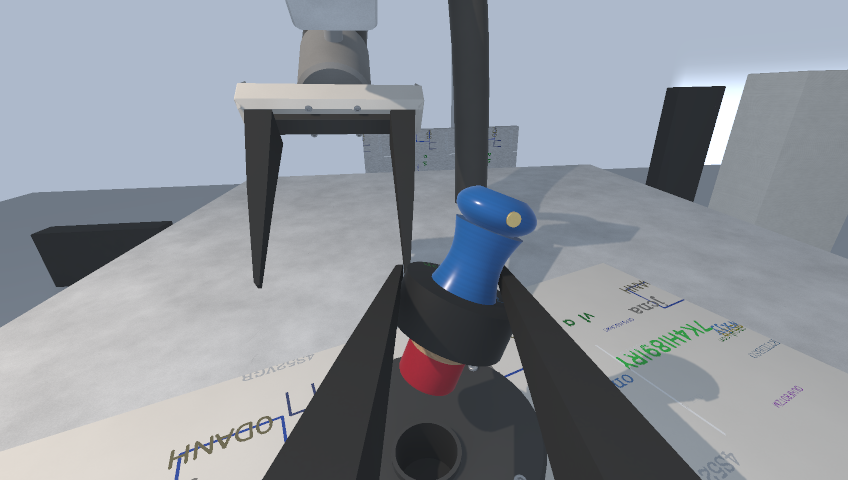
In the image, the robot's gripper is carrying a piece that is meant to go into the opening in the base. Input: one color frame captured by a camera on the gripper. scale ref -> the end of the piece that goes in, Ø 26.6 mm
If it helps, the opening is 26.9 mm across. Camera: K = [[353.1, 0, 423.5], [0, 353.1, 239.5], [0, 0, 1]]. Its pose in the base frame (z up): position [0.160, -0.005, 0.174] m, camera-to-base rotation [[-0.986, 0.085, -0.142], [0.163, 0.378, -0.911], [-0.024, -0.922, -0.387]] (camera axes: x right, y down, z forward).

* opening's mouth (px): x=426, y=449
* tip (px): x=426, y=375
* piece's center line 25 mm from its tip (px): x=447, y=327
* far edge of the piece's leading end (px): x=424, y=360
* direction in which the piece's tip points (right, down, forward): [-0.35, 0.92, 0.19]
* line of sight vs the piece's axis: 60 deg
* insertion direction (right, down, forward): [0.02, 0.92, 0.39]
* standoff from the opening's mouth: 26.3 mm
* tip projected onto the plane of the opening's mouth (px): x=427, y=418
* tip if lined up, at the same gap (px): x=425, y=404

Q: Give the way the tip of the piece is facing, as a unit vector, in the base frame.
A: [0.40, 0.12, -0.91]

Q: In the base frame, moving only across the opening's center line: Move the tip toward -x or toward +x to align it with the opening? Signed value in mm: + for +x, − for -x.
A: 3.2

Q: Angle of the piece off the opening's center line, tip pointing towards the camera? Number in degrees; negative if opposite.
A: 11

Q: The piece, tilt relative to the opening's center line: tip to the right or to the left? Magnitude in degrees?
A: 22 deg left

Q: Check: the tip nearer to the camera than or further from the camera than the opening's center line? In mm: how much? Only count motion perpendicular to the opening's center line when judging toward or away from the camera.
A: 15.6 mm further

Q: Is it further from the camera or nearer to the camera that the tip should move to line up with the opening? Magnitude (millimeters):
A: 15.6 mm nearer

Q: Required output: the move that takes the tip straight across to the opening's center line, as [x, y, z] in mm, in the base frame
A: [3.2, 15.3, 0.0]

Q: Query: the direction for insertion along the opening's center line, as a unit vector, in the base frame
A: [0.00, 0.00, -1.00]

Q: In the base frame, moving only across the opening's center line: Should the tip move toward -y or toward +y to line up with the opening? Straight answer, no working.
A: +y
